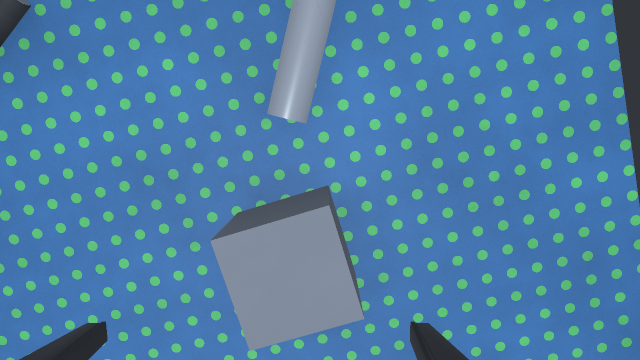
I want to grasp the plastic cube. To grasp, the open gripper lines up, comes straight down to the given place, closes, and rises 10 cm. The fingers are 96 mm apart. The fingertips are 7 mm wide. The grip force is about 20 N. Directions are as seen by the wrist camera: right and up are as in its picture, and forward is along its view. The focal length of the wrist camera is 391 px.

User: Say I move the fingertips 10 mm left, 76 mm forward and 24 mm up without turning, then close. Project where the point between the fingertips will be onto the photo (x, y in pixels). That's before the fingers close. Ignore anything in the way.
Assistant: (261, 227)

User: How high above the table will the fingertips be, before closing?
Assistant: 11 mm

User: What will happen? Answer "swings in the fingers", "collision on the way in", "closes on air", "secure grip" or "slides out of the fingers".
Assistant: secure grip

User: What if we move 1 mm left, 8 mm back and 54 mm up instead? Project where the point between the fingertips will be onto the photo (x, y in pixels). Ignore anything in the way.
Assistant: (249, 160)

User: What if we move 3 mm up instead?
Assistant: (257, 322)
